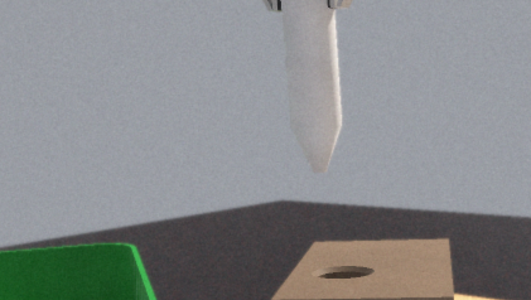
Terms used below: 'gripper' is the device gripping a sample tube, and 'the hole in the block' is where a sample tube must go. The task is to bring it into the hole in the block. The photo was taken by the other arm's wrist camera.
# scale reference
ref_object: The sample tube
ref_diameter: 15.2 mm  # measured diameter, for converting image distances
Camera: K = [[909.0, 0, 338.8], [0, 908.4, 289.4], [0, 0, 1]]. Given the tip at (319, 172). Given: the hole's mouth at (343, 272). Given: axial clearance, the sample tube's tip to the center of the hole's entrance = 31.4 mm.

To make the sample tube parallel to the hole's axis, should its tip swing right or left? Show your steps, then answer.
Tip at (319, 172)
30 mm back along its center line: (312, 69)
If it were straight, that would be at (315, 69)
The difference has a component of 2.9 px left
At about 3.43 px/mm, that's 2.9 / 3.43 = 0.8 mm
Its rear end leans asin(0.8 / 30) = 2° that way, so its tip points right
Answer: left
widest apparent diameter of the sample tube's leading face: 13 px
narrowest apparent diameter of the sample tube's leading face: 1 px
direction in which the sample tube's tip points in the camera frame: [0.07, 0.97, 0.21]
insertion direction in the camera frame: [0.04, 0.98, 0.22]
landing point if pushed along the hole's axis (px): (324, 274)
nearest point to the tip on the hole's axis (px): (339, 170)
